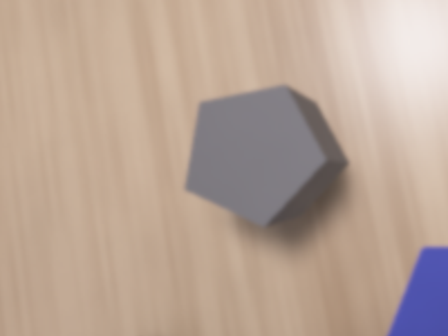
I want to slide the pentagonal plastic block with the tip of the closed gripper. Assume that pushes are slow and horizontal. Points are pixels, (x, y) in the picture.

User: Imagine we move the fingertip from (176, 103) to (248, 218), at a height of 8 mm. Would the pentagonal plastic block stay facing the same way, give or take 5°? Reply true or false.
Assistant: false
